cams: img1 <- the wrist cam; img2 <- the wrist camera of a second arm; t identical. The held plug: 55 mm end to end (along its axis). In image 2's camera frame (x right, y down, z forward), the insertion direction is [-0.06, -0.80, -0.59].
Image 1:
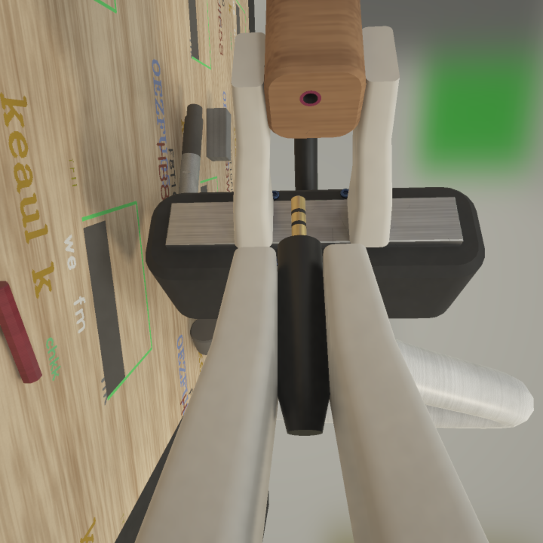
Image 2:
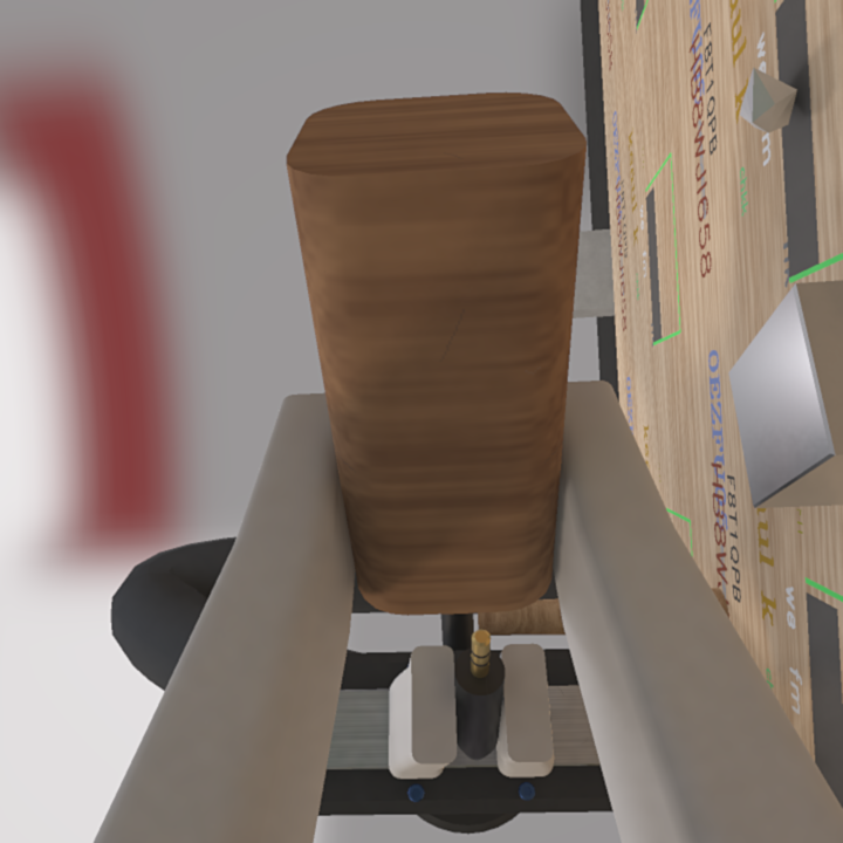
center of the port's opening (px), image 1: [310, 98]
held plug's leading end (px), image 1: [298, 198]
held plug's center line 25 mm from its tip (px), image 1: [300, 290]
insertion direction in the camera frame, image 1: [0.02, -0.94, 0.35]

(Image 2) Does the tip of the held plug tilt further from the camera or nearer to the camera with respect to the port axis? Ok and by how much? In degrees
nearer, 8.7 degrees

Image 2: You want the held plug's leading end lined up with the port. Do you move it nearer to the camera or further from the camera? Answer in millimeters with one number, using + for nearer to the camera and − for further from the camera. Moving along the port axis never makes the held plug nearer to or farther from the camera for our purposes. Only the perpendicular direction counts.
2.6

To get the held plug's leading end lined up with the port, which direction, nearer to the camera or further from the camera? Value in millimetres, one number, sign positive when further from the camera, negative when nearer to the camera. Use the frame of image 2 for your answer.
-2.6
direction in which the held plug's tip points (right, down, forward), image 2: [-0.04, -0.70, -0.71]
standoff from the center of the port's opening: 32.6 mm
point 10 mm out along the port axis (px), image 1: [311, 128]
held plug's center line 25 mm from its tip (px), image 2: [478, 693]
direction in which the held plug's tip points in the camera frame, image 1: [0.01, -0.87, 0.49]

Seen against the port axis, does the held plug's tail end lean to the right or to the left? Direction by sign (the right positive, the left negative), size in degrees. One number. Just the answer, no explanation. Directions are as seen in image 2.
-1.4
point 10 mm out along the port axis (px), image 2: [459, 564]
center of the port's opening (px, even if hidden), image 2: [458, 520]
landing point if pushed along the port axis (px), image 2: [480, 508]
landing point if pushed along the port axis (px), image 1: [297, 92]
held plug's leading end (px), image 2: [481, 636]

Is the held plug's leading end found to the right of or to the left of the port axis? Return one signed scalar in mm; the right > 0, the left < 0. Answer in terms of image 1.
-3.5
